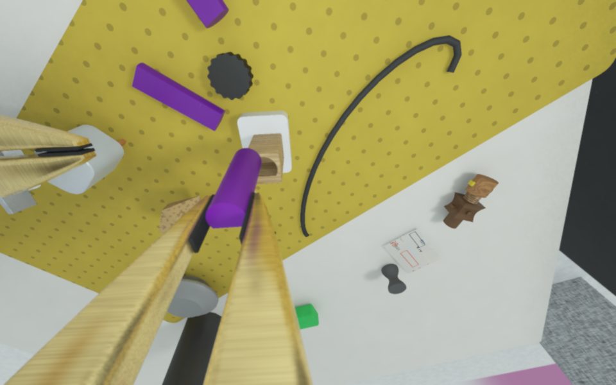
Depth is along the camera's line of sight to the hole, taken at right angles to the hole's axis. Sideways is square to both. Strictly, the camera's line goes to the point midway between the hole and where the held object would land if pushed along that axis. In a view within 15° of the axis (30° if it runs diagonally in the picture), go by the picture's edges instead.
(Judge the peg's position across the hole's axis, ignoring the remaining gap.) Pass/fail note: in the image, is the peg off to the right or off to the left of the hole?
Off to the left
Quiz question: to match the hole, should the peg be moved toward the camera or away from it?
Away from it
